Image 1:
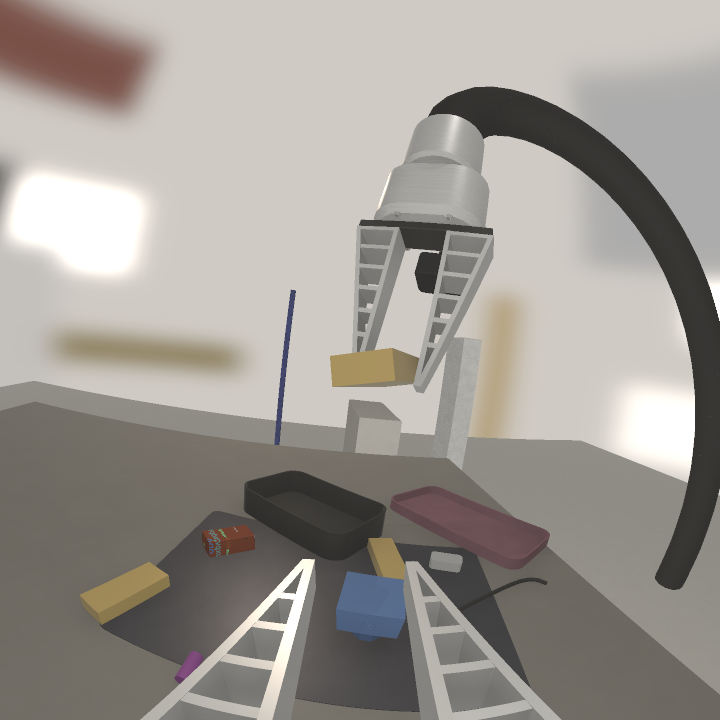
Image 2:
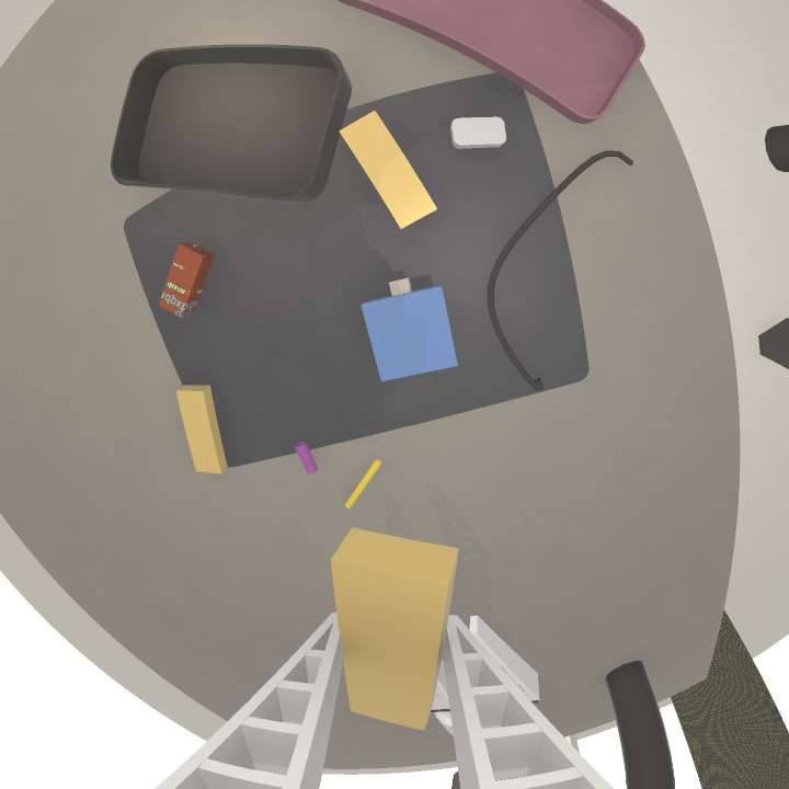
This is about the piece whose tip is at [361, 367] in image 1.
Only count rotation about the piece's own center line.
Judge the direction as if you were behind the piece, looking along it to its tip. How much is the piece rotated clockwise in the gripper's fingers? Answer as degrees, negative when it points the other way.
16
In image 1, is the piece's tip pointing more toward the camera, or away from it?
toward
